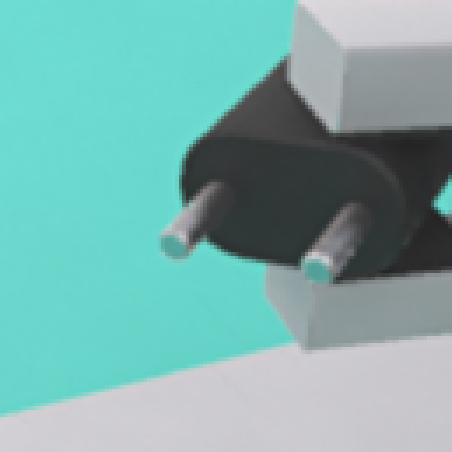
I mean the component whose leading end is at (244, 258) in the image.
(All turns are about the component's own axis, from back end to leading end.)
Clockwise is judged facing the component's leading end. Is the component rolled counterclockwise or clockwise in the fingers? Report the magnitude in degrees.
counterclockwise, 8 deg
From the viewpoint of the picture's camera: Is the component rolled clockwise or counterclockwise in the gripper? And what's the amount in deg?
counterclockwise, 8 deg
